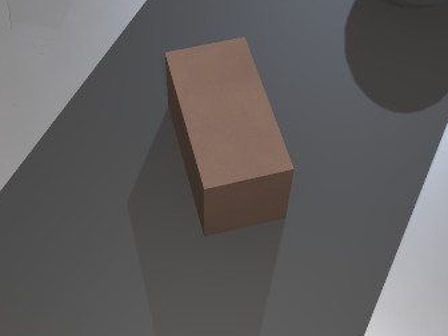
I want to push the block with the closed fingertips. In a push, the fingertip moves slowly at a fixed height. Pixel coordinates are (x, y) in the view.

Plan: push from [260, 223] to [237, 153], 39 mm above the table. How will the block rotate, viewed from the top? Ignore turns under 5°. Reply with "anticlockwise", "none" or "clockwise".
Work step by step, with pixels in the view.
In the view, it goes mostly up.
The center of mass is at [224, 134]. Projected to the push's height, it's at [225, 119].
The push's line passes through the center of mass.
Pushing up, through the center of mass, slides it with almost no turn.
Answer: none
